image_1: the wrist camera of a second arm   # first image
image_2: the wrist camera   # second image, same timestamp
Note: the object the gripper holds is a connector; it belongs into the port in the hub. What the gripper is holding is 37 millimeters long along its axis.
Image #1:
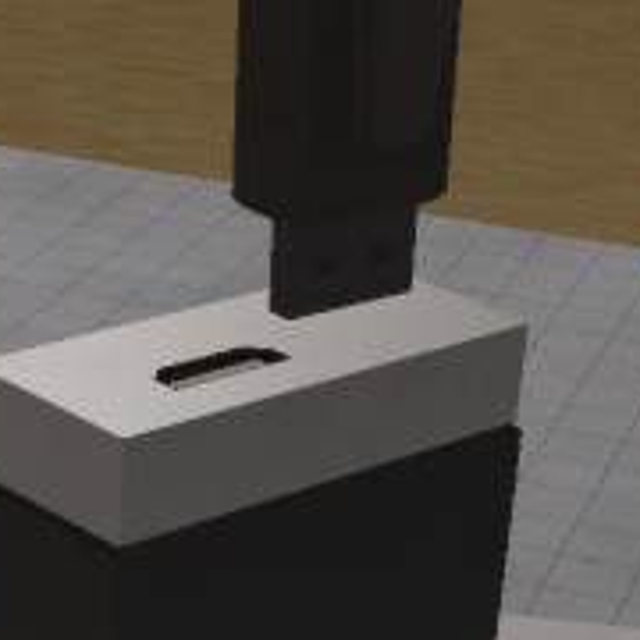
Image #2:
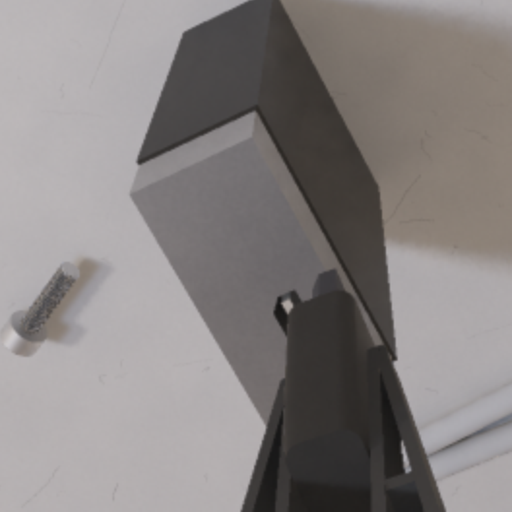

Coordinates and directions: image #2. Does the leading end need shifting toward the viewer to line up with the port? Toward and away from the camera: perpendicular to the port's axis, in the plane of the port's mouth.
No
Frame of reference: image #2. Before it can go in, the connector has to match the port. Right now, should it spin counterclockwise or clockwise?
counterclockwise
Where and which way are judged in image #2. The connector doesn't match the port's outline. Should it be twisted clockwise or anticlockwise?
anticlockwise
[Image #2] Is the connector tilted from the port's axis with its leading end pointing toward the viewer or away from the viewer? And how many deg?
Toward, 1.5°
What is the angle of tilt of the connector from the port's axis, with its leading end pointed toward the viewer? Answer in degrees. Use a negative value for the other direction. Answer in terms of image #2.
1.5
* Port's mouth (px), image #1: (217, 365)
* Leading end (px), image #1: (334, 299)
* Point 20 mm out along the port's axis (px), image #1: (230, 145)
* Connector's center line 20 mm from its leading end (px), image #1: (347, 70)
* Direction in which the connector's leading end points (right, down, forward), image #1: [-0.03, 0.85, 0.53]
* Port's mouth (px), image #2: (301, 332)
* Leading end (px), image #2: (338, 310)
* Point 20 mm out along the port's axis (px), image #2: (299, 415)
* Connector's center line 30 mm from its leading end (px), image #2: (342, 452)
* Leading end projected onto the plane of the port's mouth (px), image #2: (337, 282)
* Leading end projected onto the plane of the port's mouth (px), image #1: (327, 384)
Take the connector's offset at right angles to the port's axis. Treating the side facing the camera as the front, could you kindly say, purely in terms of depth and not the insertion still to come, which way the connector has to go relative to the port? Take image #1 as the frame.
Toward the back
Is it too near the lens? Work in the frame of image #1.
Yes
